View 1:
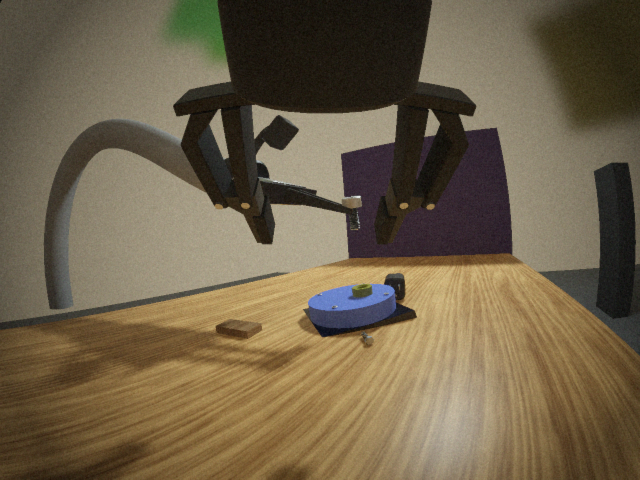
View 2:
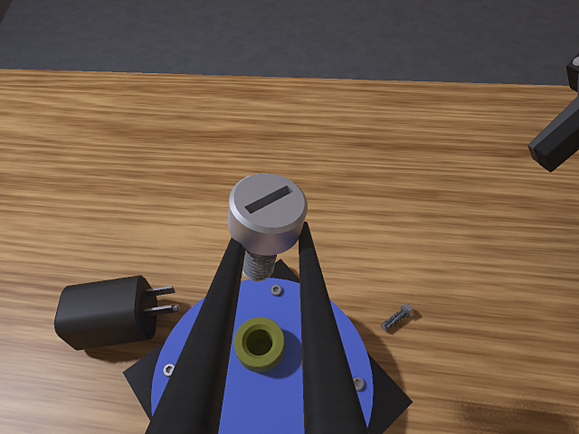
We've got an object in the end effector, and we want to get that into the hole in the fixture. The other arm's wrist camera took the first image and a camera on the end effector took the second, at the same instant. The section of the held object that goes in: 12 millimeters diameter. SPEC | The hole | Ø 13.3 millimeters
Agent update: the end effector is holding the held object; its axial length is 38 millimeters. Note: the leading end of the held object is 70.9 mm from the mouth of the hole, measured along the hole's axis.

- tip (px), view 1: [355, 228]
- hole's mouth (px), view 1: [361, 286]
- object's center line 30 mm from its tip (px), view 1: [351, 203]
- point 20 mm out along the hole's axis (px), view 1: [359, 270]
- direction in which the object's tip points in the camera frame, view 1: [0.16, 0.96, 0.21]
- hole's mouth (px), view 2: [259, 340]
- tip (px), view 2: [257, 267]
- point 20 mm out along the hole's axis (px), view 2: [256, 326]
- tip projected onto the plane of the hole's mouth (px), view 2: [266, 333]
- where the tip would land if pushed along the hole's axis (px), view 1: [363, 287]
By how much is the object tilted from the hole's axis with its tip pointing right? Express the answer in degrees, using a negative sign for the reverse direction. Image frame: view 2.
-9
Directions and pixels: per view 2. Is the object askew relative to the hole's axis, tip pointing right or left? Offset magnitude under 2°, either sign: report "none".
left
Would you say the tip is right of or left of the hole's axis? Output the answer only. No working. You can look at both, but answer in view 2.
right
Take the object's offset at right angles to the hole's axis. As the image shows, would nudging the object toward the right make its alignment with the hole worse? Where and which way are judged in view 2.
Yes
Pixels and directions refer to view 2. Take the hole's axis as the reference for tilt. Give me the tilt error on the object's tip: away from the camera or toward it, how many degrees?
Toward the camera, 2°
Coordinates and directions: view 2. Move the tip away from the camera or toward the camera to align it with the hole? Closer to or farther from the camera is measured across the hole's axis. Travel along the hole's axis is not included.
toward
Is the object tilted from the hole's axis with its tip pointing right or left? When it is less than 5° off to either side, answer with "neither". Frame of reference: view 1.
neither
